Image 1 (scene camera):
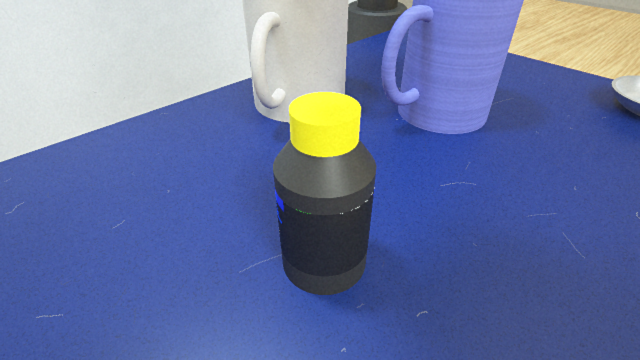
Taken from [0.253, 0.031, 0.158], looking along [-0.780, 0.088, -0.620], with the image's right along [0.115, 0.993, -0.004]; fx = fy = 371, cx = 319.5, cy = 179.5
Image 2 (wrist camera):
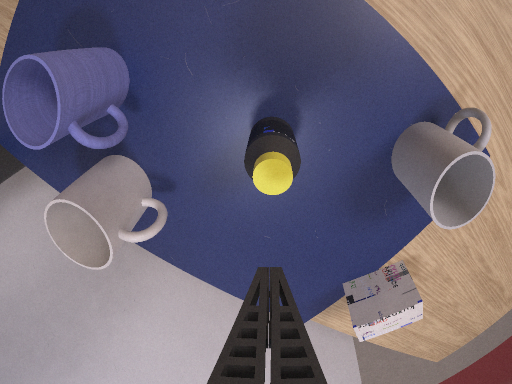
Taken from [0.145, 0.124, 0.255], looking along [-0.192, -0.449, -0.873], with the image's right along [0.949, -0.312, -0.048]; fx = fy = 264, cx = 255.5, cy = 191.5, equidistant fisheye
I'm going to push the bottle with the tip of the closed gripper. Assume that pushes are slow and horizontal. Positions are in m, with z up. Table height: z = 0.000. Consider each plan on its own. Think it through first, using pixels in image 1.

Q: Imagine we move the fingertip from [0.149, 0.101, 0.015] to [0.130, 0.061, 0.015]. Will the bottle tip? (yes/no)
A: Center of mass: [324, 205]
Path: [442, 270] to [352, 247]
The push is 0.015 m up, and the edge of the base is 0.022 m past the center of mass.
Tipping takes table friction over about 1.5, and most tables have less.
Answer: no

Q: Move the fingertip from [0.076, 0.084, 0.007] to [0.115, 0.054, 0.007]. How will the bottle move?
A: Center of mass: [324, 205]
Path: [371, 188] to [334, 237]
The push is 0.007 m up, and the edge of the base is 0.022 m past the center of mass.
Tipping takes table friction over about 3.1, and most tables have less.
Answer: It slides along, and stays upright.

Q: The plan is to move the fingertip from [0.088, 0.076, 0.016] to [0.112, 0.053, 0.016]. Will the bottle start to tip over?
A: Center of mass: [324, 205]
Path: [364, 191] to [332, 222]
The push is 0.016 m up, and the edge of the base is 0.022 m past the center of mass.
Tipping takes table friction over about 1.4, and most tables have less.
Answer: No
